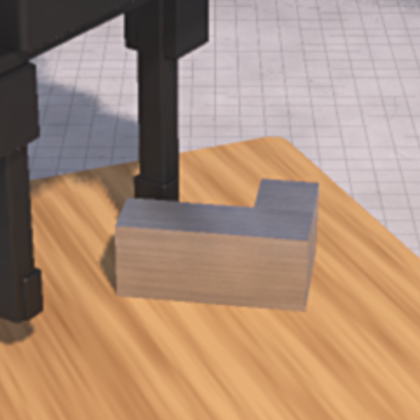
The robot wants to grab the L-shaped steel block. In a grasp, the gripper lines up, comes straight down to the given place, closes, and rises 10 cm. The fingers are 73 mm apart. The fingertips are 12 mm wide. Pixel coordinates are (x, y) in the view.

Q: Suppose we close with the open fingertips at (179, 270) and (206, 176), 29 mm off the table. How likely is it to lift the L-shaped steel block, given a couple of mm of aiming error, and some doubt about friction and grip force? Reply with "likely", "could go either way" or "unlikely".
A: could go either way
